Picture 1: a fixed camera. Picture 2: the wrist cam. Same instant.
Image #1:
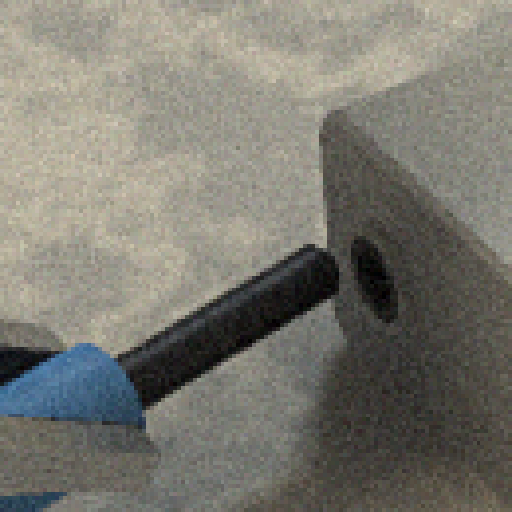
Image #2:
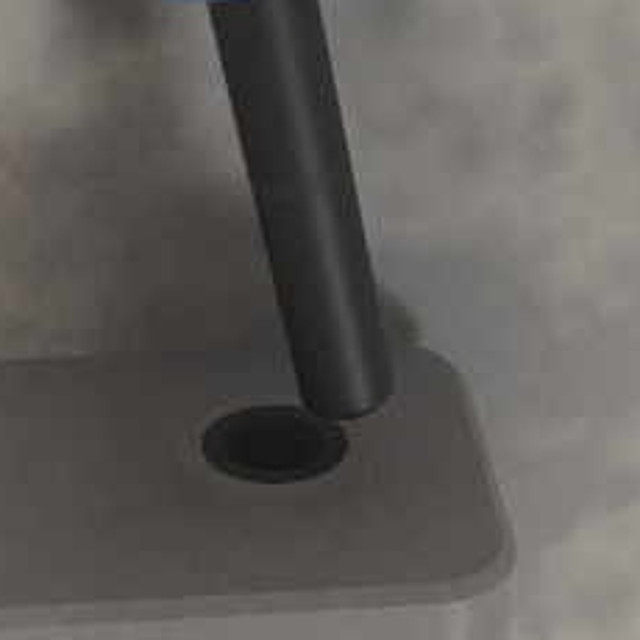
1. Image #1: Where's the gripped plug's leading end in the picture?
(326, 266)
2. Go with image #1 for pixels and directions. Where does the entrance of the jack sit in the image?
(374, 280)
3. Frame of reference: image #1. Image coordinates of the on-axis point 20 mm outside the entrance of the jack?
(210, 350)
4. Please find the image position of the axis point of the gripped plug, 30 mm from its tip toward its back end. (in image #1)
(106, 398)
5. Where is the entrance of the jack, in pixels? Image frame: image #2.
(274, 443)
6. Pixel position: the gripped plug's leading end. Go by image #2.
(350, 402)
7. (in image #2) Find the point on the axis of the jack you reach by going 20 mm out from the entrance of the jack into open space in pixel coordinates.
(268, 162)
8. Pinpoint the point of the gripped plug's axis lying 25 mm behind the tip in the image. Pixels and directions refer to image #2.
(271, 40)
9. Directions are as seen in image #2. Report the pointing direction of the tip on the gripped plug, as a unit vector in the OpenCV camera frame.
[0.19, 0.74, 0.65]
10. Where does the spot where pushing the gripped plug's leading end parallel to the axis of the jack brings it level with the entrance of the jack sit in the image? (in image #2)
(350, 440)
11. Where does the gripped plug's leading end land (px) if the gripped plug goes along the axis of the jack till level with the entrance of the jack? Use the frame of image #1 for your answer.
(350, 256)
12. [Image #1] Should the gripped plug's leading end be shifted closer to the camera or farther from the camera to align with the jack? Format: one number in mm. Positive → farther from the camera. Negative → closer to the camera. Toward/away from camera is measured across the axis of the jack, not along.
-3.9
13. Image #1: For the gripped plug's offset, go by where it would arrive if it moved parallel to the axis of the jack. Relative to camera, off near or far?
Far
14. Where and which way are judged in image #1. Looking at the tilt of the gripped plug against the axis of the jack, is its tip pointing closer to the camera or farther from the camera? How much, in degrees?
farther, 9°
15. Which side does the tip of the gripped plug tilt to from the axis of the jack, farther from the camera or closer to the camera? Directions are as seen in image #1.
farther
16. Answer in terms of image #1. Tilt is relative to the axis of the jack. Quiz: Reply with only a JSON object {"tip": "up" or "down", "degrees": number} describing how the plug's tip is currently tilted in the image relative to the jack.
{"tip": "up", "degrees": 7}
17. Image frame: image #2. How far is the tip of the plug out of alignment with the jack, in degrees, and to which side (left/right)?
11 degrees, right
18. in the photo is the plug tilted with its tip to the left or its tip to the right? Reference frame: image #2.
right
